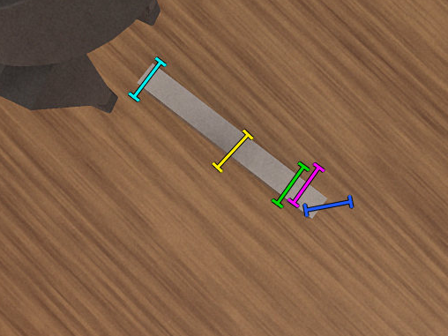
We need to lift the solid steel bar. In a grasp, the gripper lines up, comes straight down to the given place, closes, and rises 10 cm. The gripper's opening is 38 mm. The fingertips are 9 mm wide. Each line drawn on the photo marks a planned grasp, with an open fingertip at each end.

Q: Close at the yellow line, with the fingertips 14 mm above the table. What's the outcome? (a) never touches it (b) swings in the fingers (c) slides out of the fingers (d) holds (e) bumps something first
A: d
